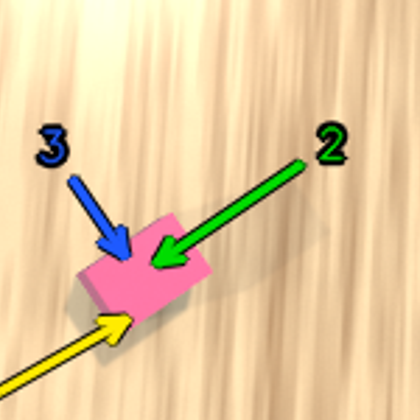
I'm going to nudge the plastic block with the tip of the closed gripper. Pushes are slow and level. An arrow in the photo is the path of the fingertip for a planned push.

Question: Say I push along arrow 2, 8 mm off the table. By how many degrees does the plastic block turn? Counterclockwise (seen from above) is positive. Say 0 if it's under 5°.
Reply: 0

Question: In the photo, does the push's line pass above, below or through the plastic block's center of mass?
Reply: Through it

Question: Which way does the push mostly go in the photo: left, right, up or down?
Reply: left

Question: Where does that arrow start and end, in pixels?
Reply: From (299, 165) to (157, 262)
